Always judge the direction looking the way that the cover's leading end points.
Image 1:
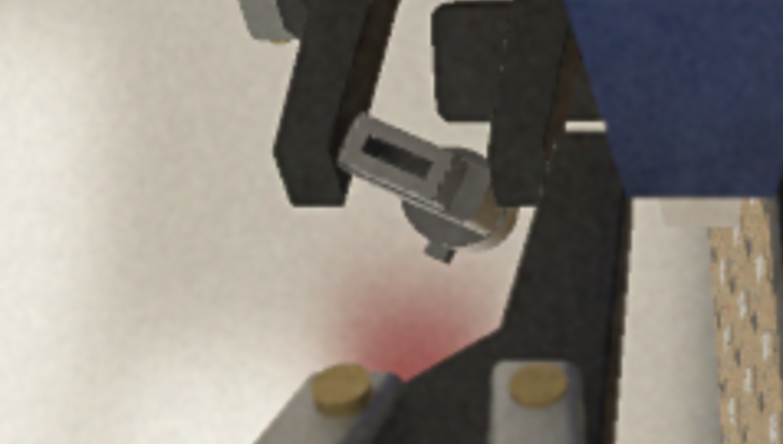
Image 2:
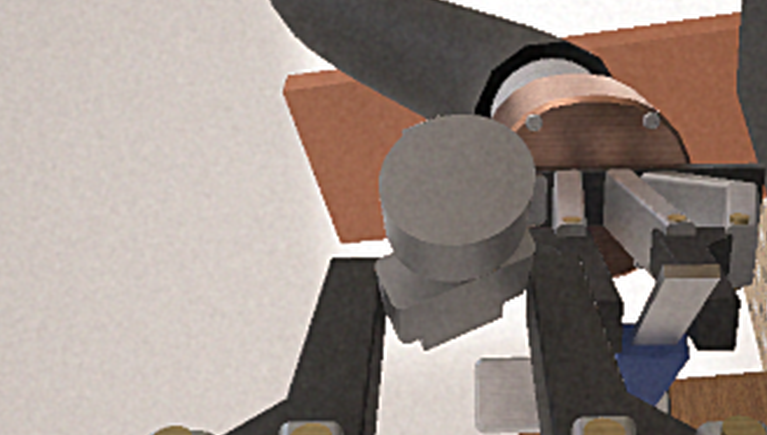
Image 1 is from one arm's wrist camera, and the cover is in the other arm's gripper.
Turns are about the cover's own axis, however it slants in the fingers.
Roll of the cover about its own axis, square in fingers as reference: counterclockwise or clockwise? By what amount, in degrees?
23.8° counterclockwise
